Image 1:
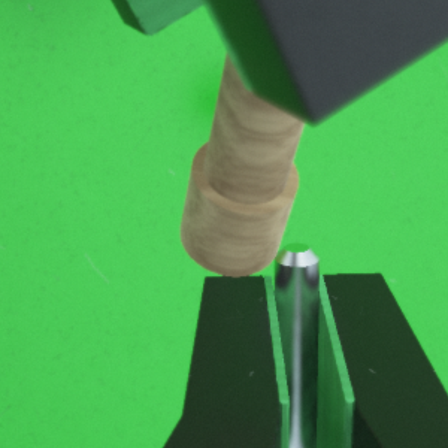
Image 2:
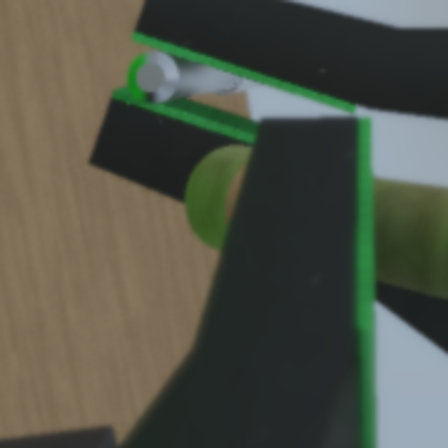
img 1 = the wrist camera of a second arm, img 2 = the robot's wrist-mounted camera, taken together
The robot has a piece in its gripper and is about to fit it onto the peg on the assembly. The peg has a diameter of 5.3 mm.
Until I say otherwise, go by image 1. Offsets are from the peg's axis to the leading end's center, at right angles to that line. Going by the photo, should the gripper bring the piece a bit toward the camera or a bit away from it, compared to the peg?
A bit away from the camera, 12.5 mm.

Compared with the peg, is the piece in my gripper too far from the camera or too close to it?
It's too close to the camera.

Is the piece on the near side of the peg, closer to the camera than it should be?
Yes

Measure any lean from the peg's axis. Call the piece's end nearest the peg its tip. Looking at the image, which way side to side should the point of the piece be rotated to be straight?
Right

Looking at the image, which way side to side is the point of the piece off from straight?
Left

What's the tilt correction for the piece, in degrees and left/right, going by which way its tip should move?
11° right

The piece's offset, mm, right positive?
-7.2 mm

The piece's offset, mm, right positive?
-7.2 mm

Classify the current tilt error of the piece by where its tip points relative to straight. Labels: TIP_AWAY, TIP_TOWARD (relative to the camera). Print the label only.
TIP_AWAY

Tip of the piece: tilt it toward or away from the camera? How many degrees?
Toward, 28°

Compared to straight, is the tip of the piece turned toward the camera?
No
